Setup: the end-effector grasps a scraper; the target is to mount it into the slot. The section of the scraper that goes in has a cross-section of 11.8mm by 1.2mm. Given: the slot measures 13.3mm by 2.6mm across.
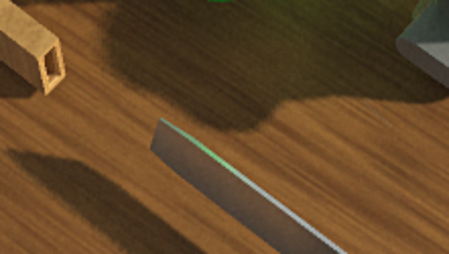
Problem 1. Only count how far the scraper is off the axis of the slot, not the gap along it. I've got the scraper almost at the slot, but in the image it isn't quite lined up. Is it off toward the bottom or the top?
top
